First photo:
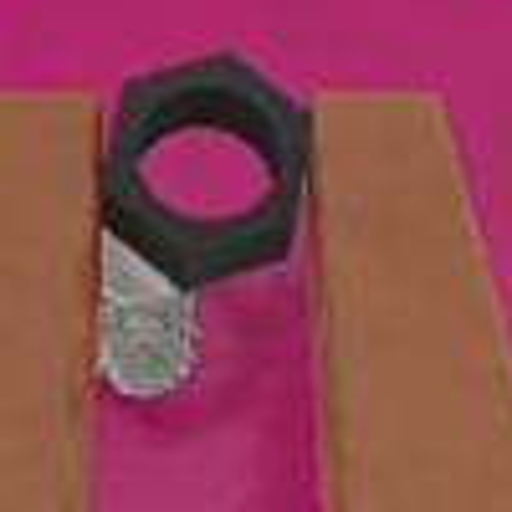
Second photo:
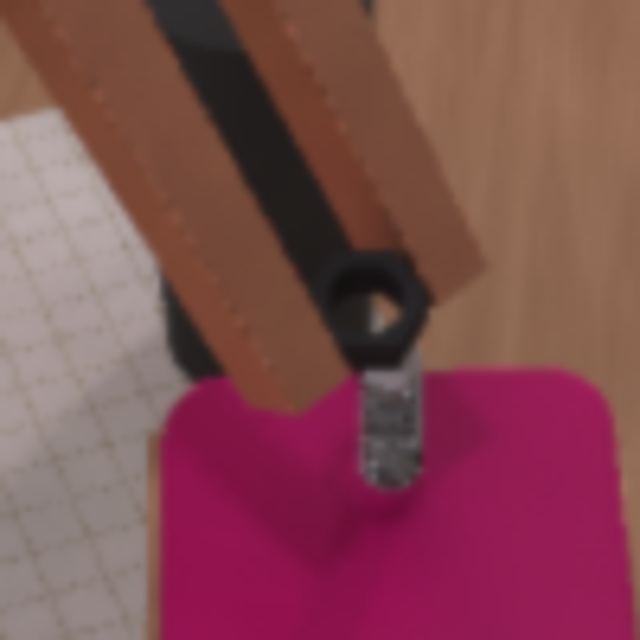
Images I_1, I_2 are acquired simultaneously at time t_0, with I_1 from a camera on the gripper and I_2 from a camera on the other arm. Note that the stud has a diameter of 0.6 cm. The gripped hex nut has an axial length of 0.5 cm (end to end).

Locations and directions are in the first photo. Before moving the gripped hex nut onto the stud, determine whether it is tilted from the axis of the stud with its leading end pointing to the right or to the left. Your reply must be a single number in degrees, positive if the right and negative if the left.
-3
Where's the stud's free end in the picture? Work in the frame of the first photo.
(137, 249)
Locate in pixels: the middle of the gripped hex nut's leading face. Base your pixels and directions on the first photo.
(202, 192)
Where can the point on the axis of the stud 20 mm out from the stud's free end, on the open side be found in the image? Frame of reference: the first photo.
(129, 117)
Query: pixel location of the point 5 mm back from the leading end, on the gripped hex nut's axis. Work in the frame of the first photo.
(208, 152)
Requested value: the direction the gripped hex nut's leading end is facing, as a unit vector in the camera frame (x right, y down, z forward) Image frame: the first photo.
[-0.06, 0.37, 0.93]
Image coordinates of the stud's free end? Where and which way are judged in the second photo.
(392, 362)
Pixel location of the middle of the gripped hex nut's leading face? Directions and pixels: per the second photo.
(365, 326)
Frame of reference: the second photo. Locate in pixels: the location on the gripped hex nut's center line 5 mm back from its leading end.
(365, 298)
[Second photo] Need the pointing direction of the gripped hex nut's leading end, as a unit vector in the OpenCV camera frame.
[0.01, 0.53, 0.85]
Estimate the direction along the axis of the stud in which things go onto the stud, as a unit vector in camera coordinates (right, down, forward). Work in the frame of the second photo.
[0.01, 0.60, 0.80]
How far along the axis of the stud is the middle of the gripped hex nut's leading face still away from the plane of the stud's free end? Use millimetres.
9.2 mm
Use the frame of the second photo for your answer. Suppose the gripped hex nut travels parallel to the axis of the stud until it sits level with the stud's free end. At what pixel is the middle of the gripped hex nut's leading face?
(365, 383)
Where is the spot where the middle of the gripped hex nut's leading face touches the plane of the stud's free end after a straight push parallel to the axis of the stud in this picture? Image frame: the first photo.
(202, 249)
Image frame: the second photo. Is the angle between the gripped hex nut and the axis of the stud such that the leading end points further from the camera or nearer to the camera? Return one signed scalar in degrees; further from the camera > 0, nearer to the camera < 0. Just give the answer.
5
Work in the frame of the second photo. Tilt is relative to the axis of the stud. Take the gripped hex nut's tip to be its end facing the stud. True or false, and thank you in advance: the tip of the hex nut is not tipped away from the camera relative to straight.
False
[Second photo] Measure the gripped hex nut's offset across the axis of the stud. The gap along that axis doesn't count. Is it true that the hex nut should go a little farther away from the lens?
Yes
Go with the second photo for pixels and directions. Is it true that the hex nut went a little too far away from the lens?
No
